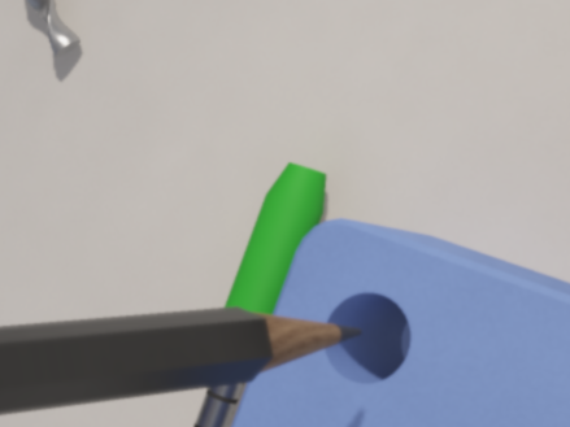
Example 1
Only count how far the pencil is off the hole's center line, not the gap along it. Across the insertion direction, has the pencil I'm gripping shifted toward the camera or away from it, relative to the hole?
It has shifted toward the camera.

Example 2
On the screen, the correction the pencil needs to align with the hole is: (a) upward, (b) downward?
(b) downward

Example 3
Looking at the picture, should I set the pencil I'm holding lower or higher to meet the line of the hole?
lower

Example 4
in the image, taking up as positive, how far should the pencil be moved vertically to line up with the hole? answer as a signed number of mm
-0.9 mm

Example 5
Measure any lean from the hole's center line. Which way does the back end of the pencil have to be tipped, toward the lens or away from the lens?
Toward the lens

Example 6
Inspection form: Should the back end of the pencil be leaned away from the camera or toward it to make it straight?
The back end should be leaned 12° toward the camera.

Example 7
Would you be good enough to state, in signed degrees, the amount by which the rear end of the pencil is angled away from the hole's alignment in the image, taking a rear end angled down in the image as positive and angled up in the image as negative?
+6°
